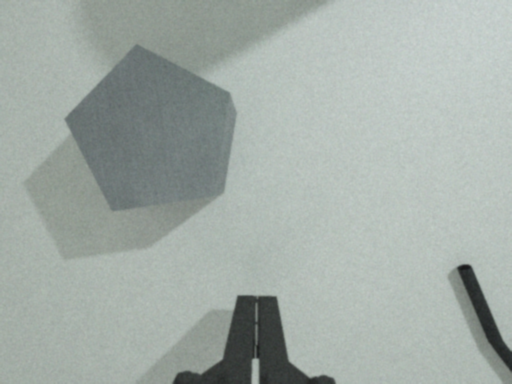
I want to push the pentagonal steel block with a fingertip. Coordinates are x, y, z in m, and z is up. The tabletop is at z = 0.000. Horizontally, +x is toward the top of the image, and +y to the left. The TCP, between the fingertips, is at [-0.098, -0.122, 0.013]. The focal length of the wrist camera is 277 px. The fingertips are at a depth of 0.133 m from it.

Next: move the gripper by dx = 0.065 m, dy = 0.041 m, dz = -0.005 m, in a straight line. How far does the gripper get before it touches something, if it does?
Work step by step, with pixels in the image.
Path of the gripper's tip: [256, 303] to [173, 167]
Height above the table: 0.013 m to 0.008 m
After 0.054 m, a finger hits the pentagonal steel block at [180, 199].
Answer: About 0.054 m

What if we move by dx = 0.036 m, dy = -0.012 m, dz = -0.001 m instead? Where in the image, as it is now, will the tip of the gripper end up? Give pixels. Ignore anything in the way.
[282, 228]

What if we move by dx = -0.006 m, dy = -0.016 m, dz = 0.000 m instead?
[290, 315]
